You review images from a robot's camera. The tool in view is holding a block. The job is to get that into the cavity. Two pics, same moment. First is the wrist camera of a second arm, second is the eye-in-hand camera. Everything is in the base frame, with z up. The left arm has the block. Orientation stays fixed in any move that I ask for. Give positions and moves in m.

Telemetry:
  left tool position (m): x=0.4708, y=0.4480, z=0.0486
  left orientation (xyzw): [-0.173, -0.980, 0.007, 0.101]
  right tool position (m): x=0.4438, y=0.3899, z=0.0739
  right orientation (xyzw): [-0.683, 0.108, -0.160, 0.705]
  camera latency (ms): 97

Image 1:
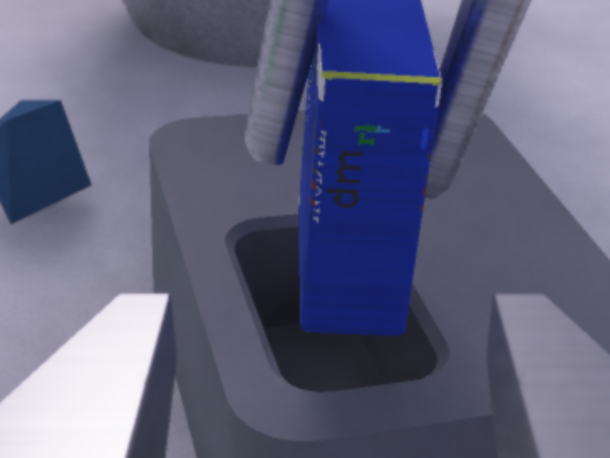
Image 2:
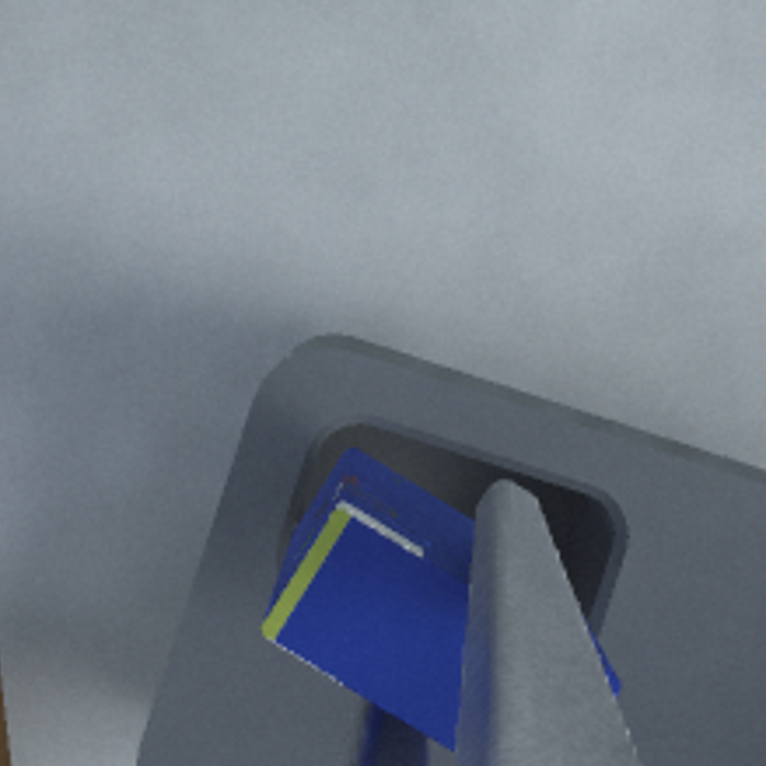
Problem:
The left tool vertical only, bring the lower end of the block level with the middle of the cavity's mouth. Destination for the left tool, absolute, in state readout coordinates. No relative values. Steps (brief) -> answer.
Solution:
Now at x=0.4708, y=0.4480, z=0.0486
Move by x=0.0000, y=0.0000, z=-0.0063
x: 0.4708 + 0.0000 = 0.4708
y: 0.4480 + 0.0000 = 0.4480
z: 0.0486 - 0.0063 = 0.0423
=> x=0.4708, y=0.4480, z=0.0423

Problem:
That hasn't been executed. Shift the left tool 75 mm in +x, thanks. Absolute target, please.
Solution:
x=0.5458, y=0.4480, z=0.0486
